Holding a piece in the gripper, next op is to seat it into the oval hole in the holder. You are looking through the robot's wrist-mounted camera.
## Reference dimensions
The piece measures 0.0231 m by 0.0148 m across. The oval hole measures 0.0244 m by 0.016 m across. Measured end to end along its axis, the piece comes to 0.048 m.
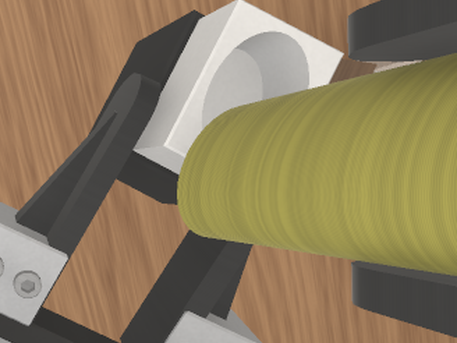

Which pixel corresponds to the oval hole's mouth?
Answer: (255, 99)
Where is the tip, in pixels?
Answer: (226, 171)
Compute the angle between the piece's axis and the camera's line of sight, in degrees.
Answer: 30.3
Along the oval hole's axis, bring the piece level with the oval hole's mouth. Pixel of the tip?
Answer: (217, 171)
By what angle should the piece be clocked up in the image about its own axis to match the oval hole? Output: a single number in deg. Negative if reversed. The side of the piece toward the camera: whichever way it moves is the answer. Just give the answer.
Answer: -2.6
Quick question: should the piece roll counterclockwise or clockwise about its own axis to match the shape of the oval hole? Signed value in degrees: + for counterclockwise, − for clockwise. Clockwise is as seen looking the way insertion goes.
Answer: 2.6
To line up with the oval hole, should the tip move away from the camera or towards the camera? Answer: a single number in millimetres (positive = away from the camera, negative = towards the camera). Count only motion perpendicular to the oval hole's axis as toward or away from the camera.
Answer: 8.0
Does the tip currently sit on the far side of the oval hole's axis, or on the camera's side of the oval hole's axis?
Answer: camera's side
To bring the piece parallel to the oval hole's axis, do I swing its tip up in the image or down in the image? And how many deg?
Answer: 1.1° up
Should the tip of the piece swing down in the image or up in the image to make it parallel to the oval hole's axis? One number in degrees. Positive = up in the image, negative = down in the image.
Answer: 1.1
